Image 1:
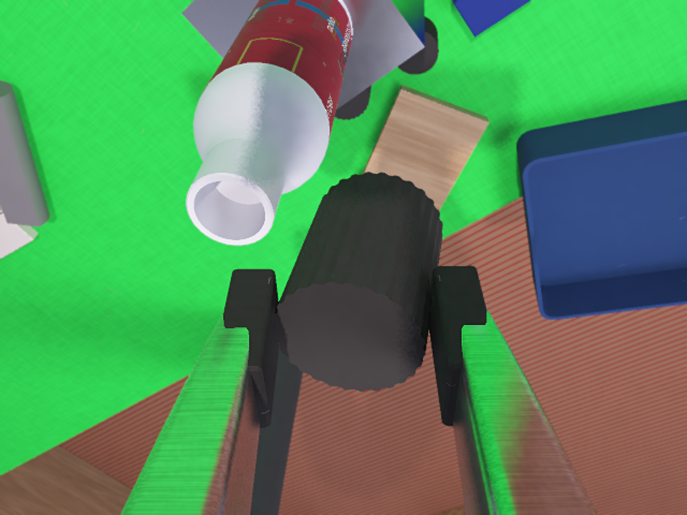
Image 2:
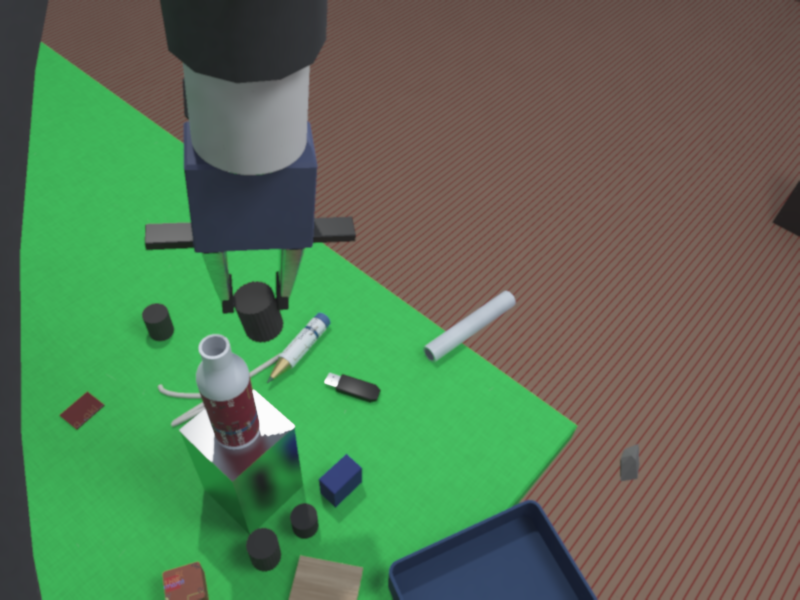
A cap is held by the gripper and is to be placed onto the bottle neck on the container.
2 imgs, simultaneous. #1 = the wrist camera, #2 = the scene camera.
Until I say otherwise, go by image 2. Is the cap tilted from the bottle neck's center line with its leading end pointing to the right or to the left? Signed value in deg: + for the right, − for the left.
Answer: 6
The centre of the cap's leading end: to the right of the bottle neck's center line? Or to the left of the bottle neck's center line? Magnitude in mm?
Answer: Right, 32.9 mm
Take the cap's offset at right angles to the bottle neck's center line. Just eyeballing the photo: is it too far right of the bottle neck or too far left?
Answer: It's too far right.
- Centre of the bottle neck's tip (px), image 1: (229, 211)
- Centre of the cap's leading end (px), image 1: (379, 226)
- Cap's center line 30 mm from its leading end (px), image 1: (348, 337)
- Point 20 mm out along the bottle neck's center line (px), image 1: (204, 272)
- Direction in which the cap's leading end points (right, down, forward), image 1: [0.21, -0.63, 0.75]
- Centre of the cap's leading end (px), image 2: (264, 326)
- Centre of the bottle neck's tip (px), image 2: (214, 346)
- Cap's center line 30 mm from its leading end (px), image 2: (253, 297)
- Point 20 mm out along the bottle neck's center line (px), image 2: (208, 327)
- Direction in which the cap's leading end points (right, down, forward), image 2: [0.07, 0.60, 0.80]
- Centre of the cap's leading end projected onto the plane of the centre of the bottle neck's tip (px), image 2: (265, 334)
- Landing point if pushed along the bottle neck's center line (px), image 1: (381, 201)
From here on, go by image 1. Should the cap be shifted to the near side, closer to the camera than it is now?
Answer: No
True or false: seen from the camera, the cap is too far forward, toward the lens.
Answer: True
